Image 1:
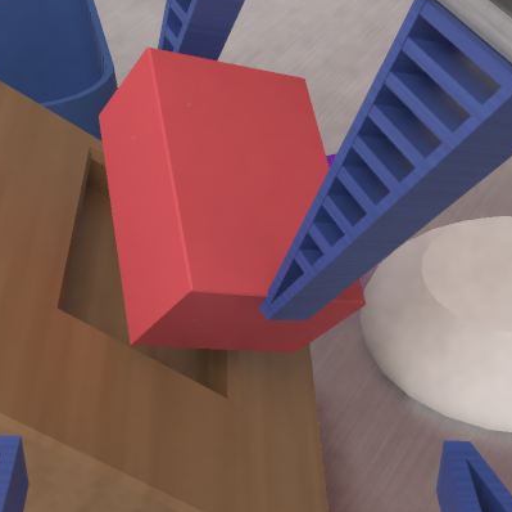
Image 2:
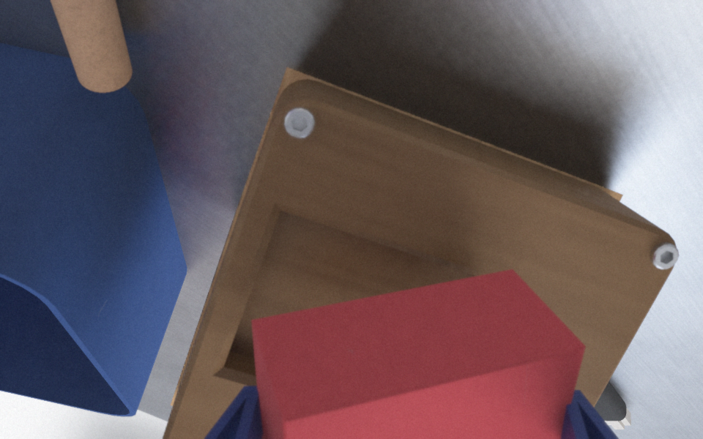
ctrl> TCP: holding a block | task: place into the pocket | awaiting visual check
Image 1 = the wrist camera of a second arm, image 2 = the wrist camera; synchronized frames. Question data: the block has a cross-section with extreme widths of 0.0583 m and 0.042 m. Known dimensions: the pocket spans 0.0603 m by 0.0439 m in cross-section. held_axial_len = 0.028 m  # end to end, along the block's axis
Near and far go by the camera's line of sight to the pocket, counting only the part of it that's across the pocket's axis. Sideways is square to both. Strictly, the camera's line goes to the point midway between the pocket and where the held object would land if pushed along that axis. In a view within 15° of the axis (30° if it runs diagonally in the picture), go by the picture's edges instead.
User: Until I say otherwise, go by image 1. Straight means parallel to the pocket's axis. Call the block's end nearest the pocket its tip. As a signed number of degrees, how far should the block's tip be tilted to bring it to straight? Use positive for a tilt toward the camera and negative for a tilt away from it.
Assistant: +18°
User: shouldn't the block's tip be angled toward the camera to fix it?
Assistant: yes
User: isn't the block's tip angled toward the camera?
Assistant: no
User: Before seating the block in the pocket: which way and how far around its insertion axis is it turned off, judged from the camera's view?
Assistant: counterclockwise 23°
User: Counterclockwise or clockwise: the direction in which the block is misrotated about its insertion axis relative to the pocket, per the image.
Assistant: counterclockwise
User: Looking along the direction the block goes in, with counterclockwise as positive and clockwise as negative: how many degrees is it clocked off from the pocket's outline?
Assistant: 23°
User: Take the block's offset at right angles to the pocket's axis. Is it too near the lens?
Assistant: Yes
